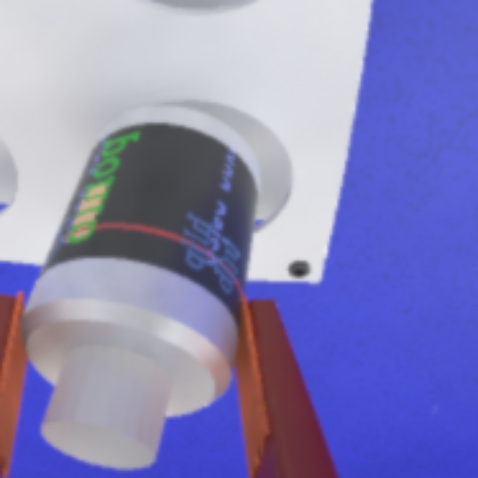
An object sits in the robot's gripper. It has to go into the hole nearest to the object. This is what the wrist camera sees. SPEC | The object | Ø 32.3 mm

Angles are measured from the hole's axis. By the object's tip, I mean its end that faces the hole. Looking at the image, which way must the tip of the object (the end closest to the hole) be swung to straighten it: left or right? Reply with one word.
left
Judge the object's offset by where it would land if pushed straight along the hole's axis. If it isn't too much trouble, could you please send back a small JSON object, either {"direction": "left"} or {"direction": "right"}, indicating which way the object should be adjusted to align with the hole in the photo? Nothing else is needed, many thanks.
{"direction": "right"}
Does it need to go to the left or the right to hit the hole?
right
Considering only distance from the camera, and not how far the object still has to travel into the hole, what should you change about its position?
Move it farther from the camera
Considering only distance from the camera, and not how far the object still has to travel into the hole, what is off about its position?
It is too close to the camera
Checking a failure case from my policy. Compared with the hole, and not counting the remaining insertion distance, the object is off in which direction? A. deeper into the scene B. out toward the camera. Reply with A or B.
B
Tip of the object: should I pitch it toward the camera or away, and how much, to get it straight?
Away, 3°
